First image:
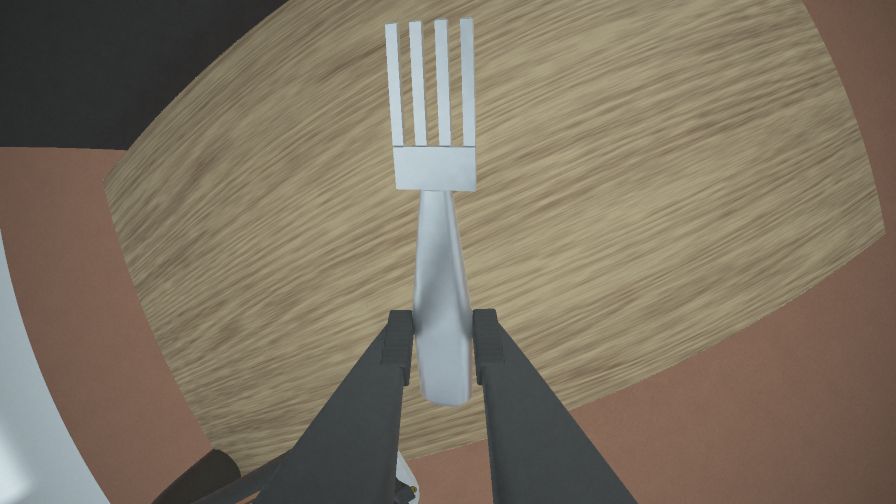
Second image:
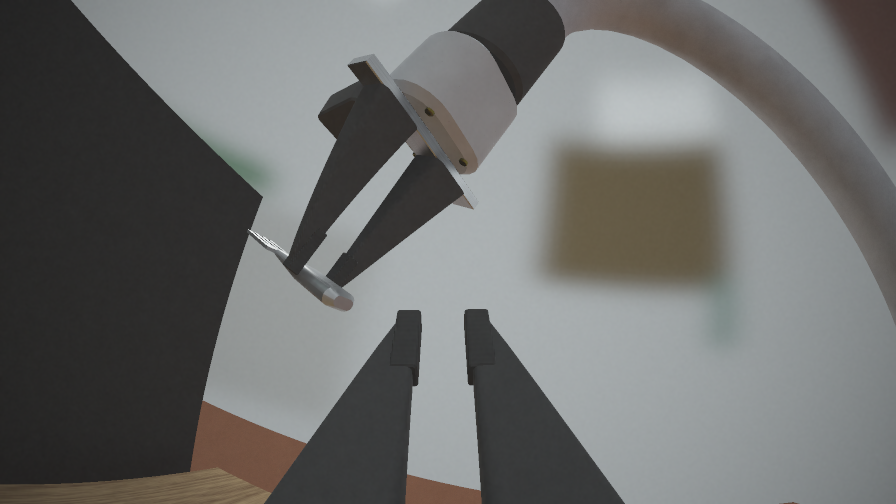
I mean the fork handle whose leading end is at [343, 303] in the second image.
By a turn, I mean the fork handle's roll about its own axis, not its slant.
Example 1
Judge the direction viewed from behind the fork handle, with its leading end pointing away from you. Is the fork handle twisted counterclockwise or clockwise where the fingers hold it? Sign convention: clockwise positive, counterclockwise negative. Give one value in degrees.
12
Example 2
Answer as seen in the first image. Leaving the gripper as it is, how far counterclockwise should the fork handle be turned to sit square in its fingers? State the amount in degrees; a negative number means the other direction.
12
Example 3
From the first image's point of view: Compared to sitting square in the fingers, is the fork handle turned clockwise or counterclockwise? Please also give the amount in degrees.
clockwise, 12°
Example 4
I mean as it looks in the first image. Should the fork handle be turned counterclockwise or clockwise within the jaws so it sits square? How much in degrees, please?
counterclockwise, 12°
